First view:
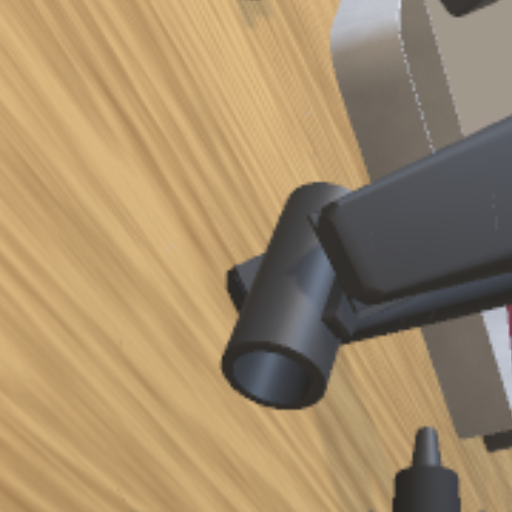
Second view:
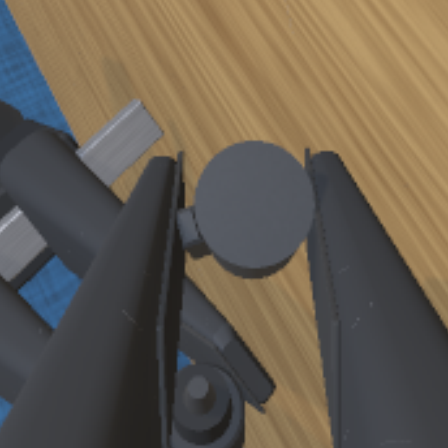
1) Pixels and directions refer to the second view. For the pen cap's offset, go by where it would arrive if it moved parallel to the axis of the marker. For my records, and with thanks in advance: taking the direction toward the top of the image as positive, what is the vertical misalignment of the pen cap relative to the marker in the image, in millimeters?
+20.9 mm
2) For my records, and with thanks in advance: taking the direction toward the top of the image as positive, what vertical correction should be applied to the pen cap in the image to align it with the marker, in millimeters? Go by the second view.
-20.9 mm
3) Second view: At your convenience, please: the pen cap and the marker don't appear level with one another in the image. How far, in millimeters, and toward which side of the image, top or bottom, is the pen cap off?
Toward the top, 20.9 mm
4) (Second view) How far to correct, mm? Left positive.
7.7 mm
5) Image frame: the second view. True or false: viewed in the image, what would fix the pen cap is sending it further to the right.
False
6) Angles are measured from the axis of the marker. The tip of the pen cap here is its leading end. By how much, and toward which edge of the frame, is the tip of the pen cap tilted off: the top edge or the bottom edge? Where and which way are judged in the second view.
13° toward the top edge
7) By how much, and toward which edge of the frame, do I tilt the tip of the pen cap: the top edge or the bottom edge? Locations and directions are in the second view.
13° toward the bottom edge
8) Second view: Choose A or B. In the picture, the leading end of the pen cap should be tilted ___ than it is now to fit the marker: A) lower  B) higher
A
